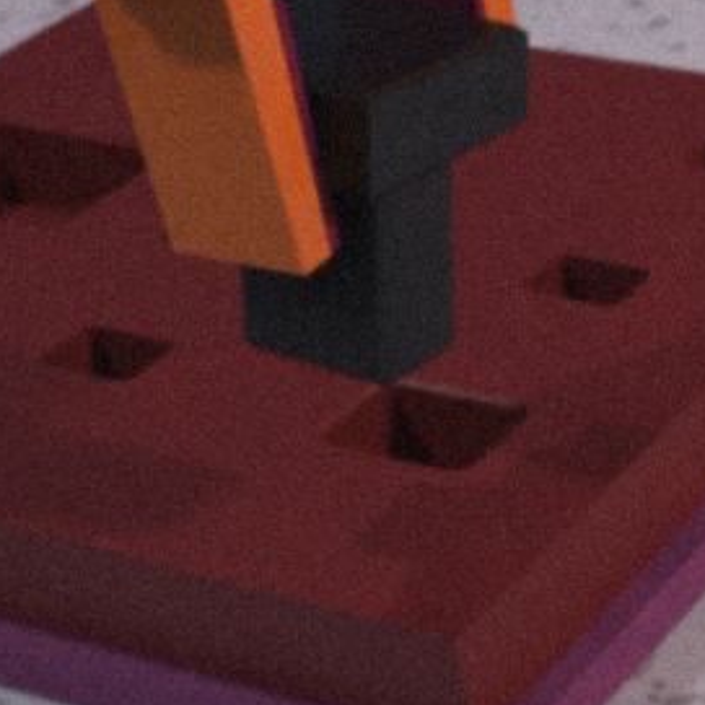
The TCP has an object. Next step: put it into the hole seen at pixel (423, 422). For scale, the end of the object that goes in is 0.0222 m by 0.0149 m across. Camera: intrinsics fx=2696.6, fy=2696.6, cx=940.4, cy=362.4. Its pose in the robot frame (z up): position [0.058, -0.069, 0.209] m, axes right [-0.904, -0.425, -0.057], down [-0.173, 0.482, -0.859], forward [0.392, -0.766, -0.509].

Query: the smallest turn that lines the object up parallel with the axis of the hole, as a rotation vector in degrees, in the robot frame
[-8, 4, 0]
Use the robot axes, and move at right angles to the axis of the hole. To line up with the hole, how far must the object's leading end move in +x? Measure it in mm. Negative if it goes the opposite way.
7.0
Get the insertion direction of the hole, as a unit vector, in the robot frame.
[0.00, 0.00, -1.00]
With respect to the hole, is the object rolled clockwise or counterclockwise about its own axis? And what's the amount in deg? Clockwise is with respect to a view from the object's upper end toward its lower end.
1° clockwise
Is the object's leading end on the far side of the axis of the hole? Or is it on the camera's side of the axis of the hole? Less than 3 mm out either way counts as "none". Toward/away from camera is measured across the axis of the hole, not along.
Camera's side
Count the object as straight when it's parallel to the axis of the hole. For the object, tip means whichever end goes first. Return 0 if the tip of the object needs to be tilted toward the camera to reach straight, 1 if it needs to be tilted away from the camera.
1
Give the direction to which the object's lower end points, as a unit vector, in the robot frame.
[0.07, 0.13, -0.99]
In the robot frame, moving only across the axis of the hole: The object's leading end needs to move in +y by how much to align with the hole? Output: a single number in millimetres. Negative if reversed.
-19.5
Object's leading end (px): (349, 346)
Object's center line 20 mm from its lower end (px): (345, 194)
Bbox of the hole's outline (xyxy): [313, 376, 532, 470]
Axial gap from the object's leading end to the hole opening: 23.8 mm
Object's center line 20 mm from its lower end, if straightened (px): (321, 201)
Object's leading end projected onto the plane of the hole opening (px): (381, 509)
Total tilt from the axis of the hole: 9°
